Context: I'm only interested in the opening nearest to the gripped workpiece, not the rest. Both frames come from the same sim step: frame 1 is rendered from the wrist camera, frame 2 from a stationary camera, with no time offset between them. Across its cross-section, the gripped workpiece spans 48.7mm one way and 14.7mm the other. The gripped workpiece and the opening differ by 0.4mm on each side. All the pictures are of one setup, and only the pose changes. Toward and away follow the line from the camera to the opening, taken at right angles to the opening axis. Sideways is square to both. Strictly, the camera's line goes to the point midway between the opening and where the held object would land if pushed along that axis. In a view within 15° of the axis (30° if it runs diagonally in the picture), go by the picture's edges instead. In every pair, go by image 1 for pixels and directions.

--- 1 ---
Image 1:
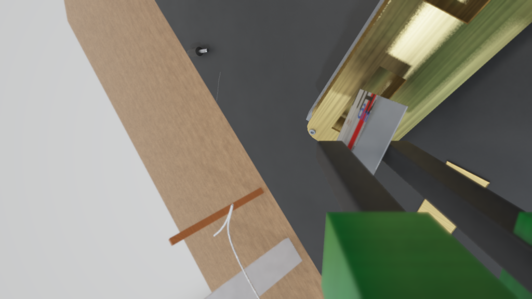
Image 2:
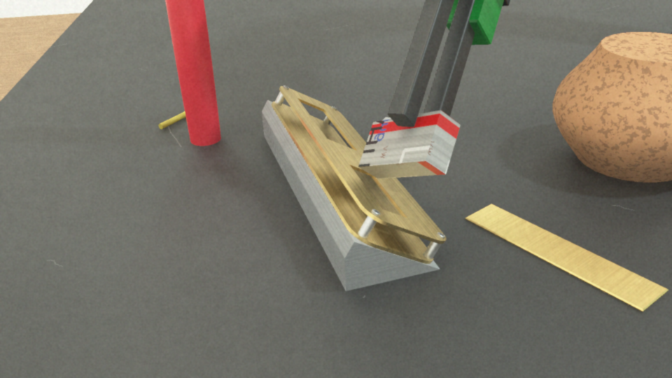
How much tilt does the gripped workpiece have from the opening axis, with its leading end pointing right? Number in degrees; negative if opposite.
-19.1

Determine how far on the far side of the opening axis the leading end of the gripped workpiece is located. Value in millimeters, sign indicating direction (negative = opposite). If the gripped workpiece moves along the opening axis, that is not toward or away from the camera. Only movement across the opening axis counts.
+8.1

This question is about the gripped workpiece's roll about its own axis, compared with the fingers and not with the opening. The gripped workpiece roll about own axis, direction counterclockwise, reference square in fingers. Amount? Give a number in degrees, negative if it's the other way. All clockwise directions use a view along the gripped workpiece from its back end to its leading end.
-19.3
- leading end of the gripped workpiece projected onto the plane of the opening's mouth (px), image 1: (356, 117)

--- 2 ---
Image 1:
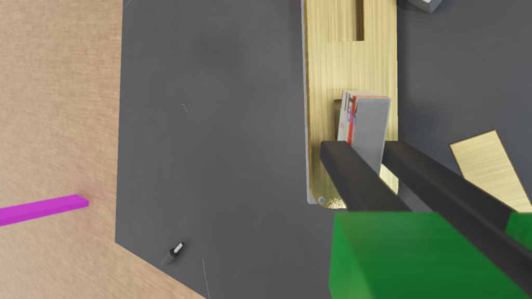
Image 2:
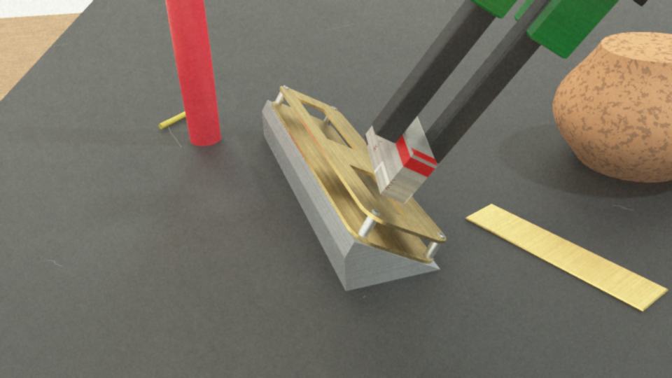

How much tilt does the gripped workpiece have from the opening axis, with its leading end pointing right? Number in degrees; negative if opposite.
-1.0

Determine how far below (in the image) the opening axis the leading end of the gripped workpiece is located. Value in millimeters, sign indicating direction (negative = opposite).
-3.4

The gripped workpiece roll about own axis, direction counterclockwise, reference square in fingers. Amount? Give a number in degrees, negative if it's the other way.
-1.1
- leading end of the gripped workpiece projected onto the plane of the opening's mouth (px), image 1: (346, 135)

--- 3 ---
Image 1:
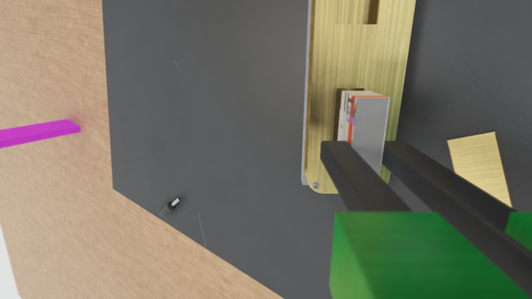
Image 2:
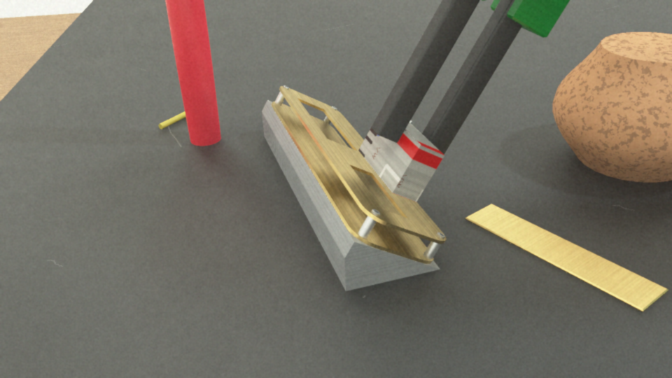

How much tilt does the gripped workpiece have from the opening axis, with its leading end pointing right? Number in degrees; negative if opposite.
0.0

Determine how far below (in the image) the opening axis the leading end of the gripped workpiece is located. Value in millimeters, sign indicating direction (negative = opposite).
0.0

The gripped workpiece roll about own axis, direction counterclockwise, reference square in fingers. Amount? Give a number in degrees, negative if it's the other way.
0.0
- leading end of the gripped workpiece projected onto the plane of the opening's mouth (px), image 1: (346, 131)

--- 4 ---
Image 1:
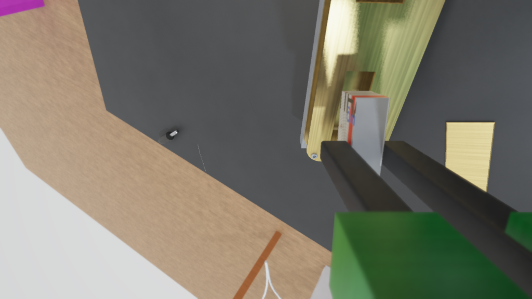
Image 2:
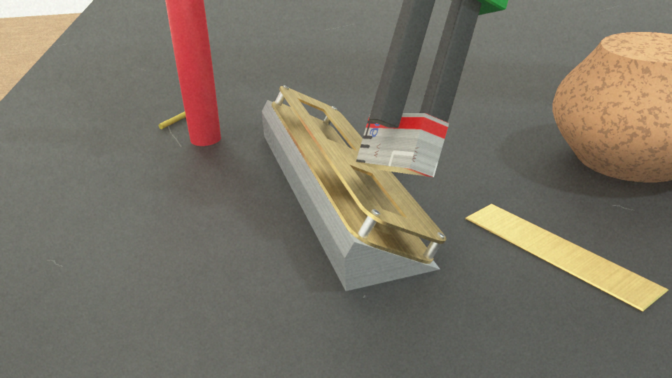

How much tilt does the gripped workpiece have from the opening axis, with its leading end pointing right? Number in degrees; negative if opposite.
-9.6

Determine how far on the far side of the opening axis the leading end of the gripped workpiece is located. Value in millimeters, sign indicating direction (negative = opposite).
+4.1

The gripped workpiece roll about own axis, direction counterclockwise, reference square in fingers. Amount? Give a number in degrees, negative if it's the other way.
0.0
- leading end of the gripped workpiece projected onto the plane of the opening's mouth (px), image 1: (344, 120)

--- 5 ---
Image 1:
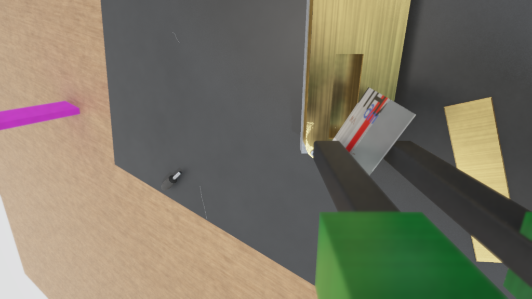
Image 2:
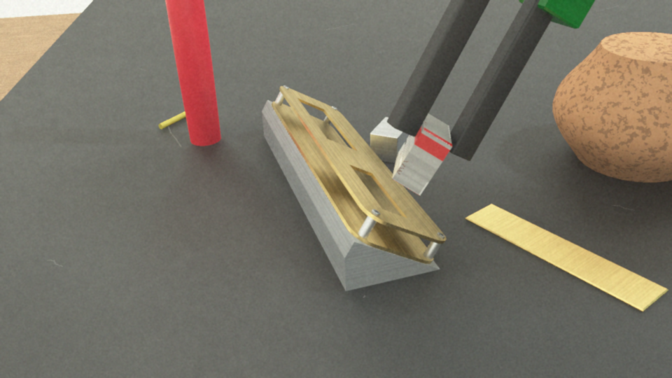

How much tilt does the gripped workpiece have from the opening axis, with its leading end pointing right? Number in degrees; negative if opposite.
-1.1

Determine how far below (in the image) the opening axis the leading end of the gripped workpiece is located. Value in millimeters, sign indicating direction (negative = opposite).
+15.1

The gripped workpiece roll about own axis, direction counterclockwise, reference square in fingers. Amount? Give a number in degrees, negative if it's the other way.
-28.4
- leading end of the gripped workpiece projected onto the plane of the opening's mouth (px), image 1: (344, 123)
